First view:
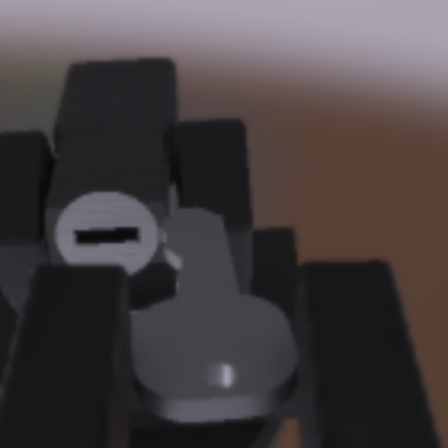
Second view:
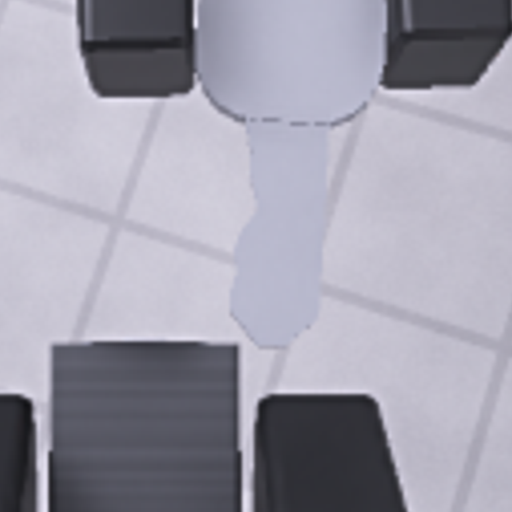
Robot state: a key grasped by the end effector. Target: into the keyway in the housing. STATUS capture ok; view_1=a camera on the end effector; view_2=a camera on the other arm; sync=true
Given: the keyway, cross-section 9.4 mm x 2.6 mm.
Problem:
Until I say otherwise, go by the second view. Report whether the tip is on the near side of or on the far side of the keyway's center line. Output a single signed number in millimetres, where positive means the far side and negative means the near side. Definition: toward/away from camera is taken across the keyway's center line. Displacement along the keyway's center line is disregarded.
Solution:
4
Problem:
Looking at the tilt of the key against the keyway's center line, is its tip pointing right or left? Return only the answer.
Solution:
left
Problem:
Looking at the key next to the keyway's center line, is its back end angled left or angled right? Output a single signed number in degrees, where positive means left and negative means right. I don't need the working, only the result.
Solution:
-5
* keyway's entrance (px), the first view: (107, 235)
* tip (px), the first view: (189, 213)
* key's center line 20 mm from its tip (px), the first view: (203, 296)
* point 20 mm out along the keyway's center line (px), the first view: (97, 321)
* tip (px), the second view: (270, 346)
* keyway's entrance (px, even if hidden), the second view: (145, 346)
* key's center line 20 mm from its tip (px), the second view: (283, 142)
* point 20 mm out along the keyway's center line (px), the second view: (145, 137)
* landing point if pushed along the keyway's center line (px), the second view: (270, 349)
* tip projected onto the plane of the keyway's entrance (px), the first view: (189, 212)
